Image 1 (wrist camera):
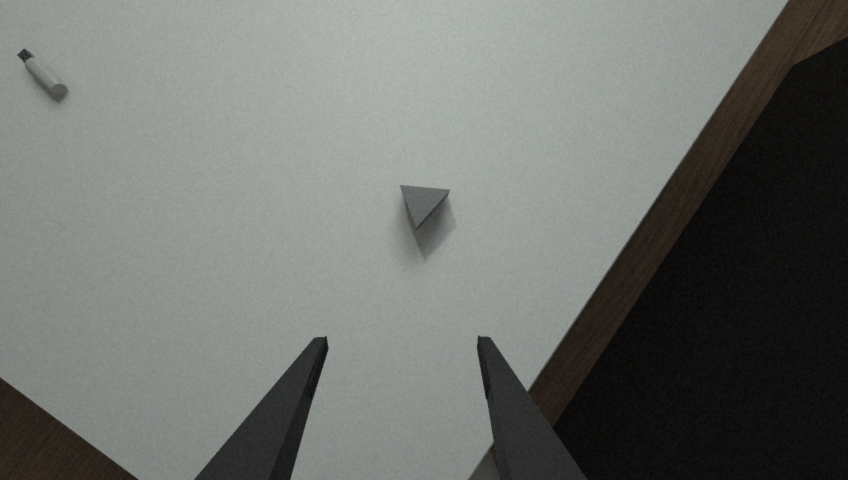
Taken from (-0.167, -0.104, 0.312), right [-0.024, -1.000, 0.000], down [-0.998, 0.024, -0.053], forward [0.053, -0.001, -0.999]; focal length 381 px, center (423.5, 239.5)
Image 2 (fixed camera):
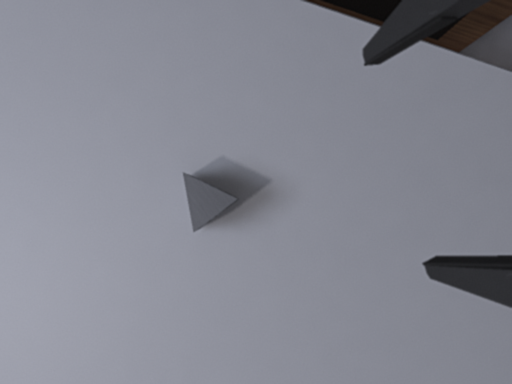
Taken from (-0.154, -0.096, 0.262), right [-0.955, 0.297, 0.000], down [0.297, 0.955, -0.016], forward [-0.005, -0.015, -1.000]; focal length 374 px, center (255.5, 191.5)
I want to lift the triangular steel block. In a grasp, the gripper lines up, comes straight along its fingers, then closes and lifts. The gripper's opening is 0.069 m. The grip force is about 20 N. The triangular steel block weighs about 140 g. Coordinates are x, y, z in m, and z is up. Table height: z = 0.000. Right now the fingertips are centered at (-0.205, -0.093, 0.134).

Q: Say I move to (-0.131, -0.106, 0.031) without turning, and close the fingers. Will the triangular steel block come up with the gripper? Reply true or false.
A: false

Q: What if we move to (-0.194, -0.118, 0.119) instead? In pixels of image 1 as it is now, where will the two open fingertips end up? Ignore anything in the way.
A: (383, 312) and (521, 311)

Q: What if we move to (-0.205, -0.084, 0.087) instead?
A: (331, 325) and (449, 324)

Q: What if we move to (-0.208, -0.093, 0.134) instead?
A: (327, 348) and (477, 348)

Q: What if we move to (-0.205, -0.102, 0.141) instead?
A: (343, 345) and (499, 344)
